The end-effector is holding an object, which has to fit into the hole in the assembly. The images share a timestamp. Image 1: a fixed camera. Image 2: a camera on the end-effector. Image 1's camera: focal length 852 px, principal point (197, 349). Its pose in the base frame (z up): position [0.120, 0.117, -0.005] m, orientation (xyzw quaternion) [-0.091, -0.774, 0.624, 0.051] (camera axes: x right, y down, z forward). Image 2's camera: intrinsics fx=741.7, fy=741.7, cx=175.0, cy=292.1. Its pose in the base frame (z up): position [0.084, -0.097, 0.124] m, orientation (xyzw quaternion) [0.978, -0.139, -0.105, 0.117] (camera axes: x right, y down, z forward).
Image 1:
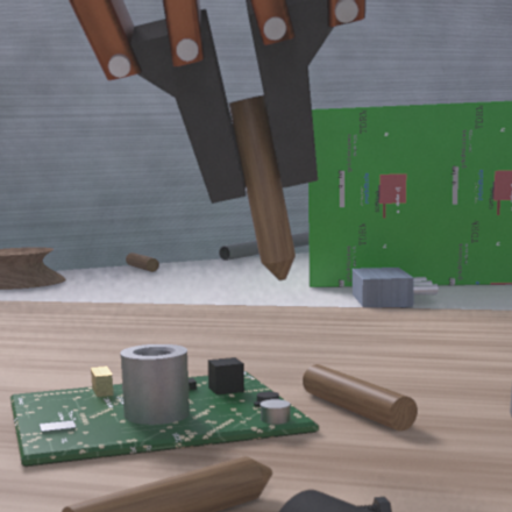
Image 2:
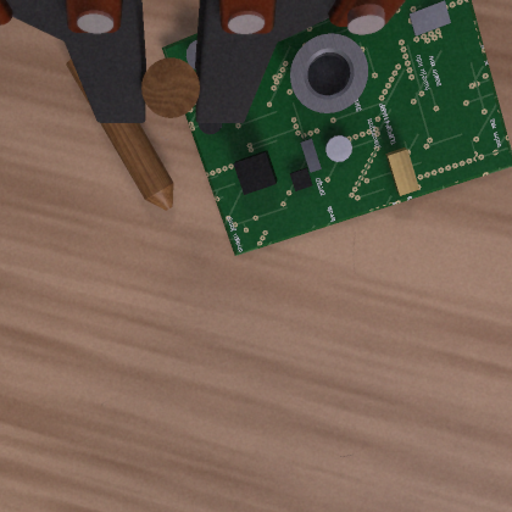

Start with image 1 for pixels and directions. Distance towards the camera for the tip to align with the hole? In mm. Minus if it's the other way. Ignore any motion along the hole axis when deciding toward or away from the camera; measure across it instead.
1.9
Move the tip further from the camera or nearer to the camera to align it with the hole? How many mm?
1.9 mm nearer
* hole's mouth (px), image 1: (154, 351)
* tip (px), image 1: (282, 279)
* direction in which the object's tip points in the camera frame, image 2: [-0.01, -0.23, 0.97]
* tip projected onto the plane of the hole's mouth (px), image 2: (183, 94)
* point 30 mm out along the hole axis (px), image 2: (332, 70)
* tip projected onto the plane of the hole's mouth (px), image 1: (283, 345)
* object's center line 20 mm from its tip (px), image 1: (266, 201)
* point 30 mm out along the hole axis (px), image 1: (148, 233)
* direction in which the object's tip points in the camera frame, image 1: [0.21, 0.95, 0.22]
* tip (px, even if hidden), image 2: (170, 95)
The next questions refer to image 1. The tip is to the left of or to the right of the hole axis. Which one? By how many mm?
33.2 mm right
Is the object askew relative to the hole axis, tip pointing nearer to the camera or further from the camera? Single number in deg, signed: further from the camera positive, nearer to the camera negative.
1
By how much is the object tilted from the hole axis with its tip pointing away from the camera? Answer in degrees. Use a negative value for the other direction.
1
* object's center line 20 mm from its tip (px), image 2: (170, 92)
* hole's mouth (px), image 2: (328, 73)
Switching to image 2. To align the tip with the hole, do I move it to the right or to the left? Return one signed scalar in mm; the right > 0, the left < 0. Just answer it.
32.9
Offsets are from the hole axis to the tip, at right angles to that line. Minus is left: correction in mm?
32.9 mm
